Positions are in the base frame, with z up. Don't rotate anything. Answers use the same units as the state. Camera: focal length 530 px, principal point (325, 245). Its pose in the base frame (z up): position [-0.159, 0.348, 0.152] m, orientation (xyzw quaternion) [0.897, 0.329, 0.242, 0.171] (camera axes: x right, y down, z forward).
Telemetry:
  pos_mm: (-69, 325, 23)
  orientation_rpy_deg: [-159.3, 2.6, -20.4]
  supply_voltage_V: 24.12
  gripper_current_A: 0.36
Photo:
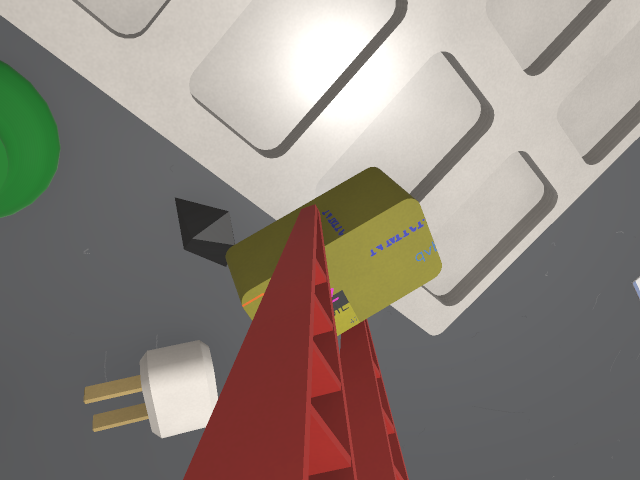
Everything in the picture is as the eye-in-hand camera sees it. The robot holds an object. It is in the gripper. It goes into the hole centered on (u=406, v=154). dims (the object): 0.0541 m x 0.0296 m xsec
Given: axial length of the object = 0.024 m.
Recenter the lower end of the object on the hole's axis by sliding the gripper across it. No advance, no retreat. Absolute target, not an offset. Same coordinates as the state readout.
(-67, 363, 23)
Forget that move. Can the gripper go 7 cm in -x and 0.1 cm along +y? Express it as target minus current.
(-70, 1, 0)
